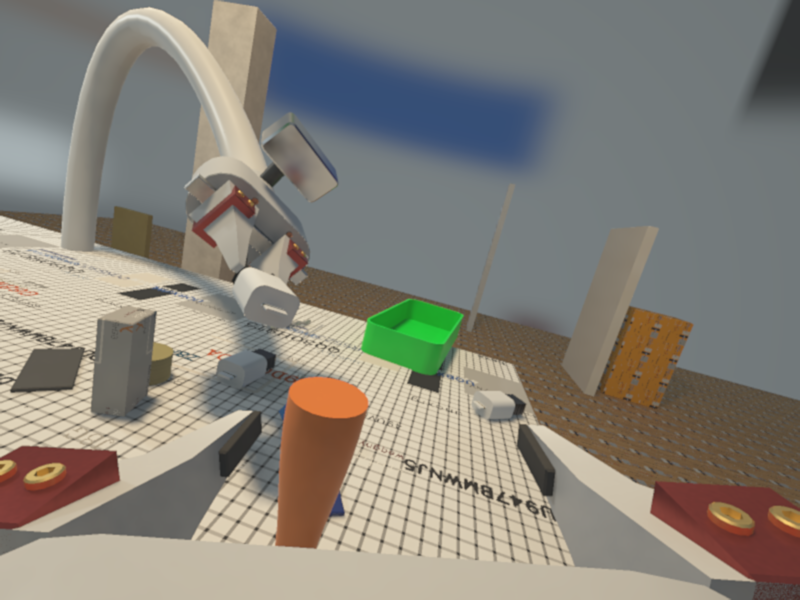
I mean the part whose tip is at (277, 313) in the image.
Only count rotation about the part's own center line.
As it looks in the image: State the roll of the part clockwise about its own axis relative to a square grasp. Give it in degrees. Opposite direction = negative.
-18
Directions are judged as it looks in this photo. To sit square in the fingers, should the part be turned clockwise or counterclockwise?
Clockwise
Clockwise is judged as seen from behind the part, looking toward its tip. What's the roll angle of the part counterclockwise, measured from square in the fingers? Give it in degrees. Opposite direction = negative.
-18
